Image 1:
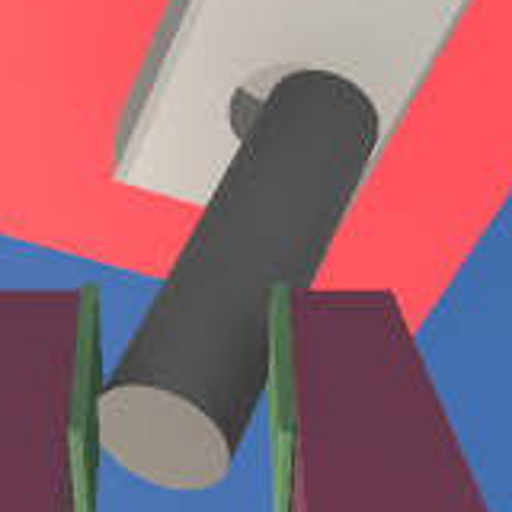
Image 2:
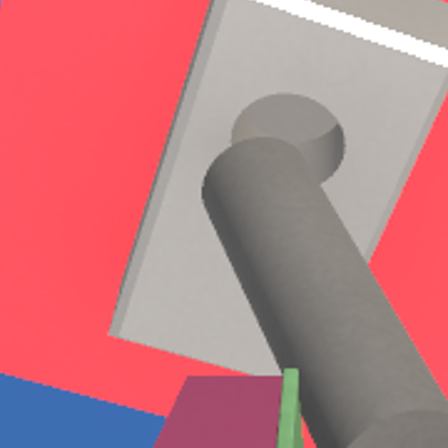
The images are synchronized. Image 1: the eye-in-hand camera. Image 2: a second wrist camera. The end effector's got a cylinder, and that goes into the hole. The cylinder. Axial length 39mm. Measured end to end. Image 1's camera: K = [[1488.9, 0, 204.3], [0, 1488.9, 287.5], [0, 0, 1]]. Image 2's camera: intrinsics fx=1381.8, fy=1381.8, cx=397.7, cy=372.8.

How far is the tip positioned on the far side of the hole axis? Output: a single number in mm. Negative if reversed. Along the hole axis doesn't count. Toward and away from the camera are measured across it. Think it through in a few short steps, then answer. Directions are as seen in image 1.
Image 1: tip at [322, 119], hole at [287, 112]
Image 2: tip at [256, 186], hole at [288, 143]
Let g be the gap along the axis, d the offset away from image 1's camera, and s the offset to the right in image 1
s ≈ 3.0 mm
In image 1 it looks 0.9 mm out along the axis: 0.59 g + 0.81 d - 0.02 s = 0.9
In image 2 it looks 4.2 mm out along the axis: 0.54 g - 0.81 d + 0.22 s = 4.2
Solving: g = 4.0 mm, d = -1.7 mm
=> -1.7

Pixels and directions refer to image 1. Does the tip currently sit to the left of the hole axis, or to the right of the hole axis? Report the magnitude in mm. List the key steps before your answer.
Tip at [322, 119], hole at [287, 112]
Gap along the axis ≈ 4.0 mm
Pushed straight in, it lands at [320, 93]
Its miss has a component of 33.7 px right
Scale that way ≈ 11.07 px/mm
Offset = 33.7 / 11.07 = 3.0 mm
=> right, 3.0 mm

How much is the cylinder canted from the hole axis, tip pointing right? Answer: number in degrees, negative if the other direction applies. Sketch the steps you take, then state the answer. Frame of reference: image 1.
Tip at [322, 119]
30 mm back along its center line: [205, 349]
If it were straight, that would be at [346, 363]
The difference has a component of 139.8 px left
At about 13.52 px/mm, that's 139.8 / 13.52 = 10.3 mm
Its rear end leans asin(10.3 / 30) = 20° that way, so its tip points right
=> 20
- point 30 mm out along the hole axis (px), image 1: [303, 345]
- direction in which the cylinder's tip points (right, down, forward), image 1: [0.35, -0.65, 0.68]
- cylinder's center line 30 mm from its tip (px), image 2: [361, 385]
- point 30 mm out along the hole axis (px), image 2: [265, 351]
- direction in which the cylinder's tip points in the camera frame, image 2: [-0.35, -0.61, 0.71]
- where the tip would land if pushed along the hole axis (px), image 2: [259, 162]

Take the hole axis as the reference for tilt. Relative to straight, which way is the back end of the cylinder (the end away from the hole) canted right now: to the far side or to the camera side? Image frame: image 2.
Camera side

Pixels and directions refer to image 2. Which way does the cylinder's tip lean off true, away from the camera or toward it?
Away
